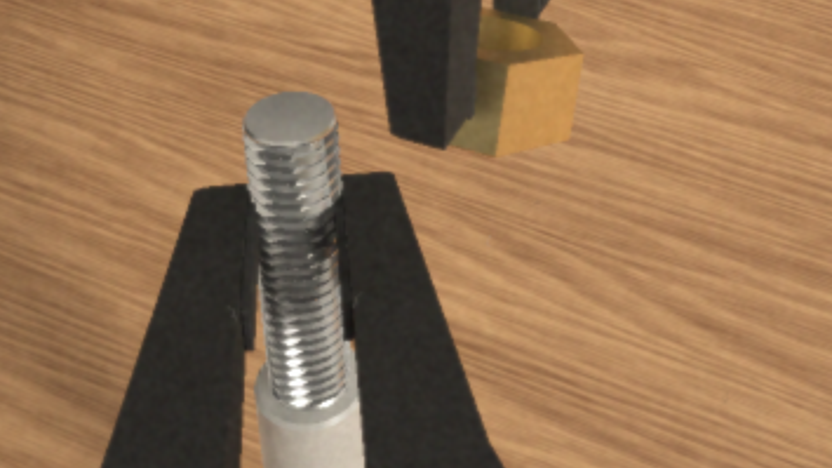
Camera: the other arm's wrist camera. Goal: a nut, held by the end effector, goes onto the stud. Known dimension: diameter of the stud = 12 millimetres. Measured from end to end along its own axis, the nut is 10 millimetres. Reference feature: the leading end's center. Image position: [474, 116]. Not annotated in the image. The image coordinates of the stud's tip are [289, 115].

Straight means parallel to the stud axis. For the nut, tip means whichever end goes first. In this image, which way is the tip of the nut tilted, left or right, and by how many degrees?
Left, 8 degrees
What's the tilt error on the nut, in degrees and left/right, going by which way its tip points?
8° left
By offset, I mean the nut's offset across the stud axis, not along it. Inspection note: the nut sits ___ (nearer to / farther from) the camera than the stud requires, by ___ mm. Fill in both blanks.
Nearer to, 8.7 mm
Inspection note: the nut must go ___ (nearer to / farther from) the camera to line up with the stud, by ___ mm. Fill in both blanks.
Farther from, 8.7 mm
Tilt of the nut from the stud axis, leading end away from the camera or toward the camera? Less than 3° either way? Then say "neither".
toward
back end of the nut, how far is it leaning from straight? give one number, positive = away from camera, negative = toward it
+12°
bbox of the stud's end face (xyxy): [242, 89, 336, 144]
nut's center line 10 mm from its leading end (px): [485, 33]
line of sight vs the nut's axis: 69°
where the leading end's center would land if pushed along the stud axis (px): [473, 151]
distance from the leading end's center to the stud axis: 23.4 mm
